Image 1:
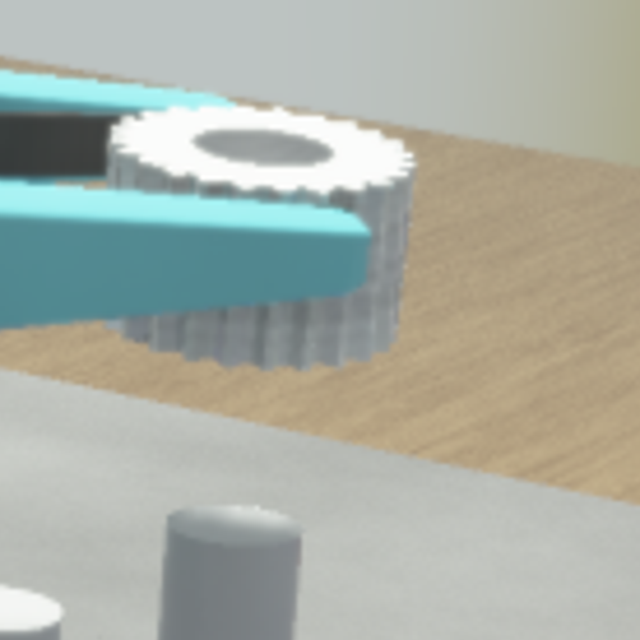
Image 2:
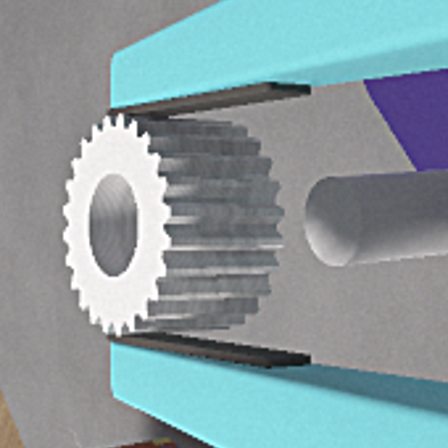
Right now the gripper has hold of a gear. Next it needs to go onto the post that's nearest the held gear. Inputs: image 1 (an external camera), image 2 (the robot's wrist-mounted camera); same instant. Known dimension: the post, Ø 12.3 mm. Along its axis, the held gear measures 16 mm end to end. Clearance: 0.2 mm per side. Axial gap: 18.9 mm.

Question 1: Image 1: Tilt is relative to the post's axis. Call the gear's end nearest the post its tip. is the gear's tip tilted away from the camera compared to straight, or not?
yes

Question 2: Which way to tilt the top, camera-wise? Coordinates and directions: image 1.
Away from the camera.

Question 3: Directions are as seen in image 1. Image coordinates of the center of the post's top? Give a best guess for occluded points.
x=234, y=525

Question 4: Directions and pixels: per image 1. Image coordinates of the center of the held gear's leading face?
x=245, y=322

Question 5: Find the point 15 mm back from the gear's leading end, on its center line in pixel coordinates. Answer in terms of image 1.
x=262, y=157

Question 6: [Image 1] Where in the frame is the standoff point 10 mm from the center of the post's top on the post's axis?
x=242, y=417

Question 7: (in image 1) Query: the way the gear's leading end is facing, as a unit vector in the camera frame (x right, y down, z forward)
[-0.08, 0.92, 0.37]

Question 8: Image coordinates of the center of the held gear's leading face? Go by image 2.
x=221, y=225

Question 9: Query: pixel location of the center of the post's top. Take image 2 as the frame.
x=332, y=221

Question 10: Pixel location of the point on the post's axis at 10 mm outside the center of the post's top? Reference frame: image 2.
x=273, y=226

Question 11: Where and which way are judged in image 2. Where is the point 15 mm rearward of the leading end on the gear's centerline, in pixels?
x=118, y=225

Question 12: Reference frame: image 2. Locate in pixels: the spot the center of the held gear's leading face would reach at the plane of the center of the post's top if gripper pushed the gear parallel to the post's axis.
x=335, y=215

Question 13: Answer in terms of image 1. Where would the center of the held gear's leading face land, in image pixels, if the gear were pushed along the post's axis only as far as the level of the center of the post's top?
x=229, y=528
